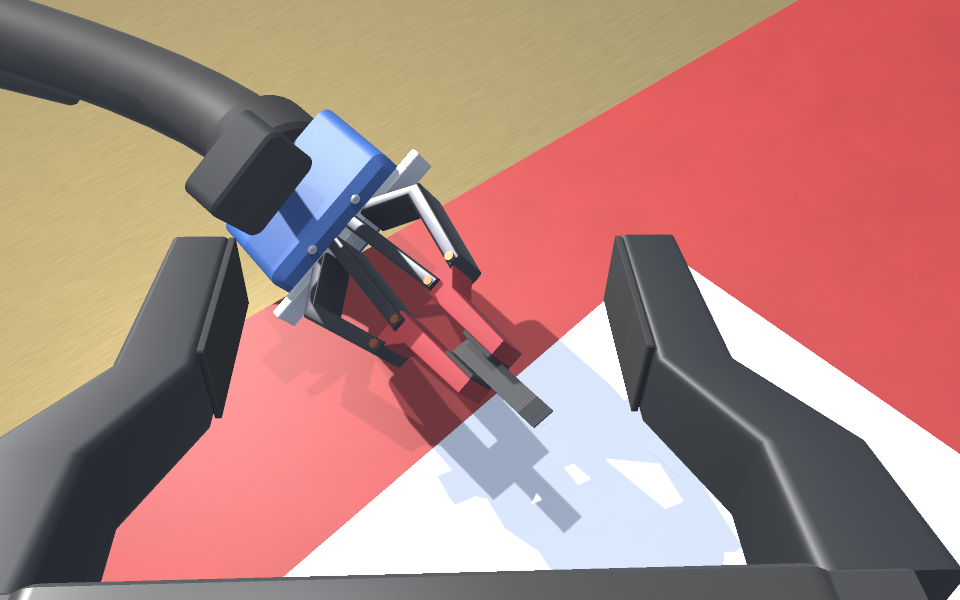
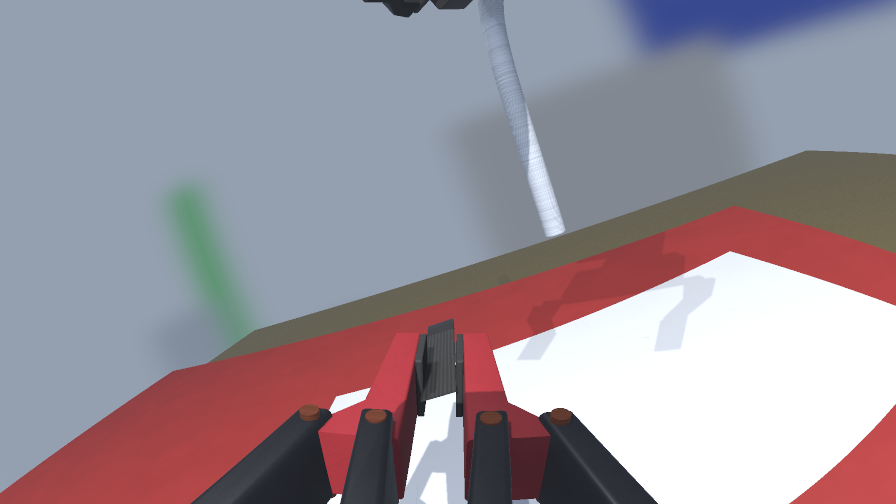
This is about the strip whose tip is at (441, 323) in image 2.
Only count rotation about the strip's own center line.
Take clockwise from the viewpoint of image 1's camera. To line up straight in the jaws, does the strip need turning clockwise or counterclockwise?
counterclockwise
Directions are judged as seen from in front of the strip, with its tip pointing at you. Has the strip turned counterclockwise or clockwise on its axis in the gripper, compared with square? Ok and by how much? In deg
20° clockwise
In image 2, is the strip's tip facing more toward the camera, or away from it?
away
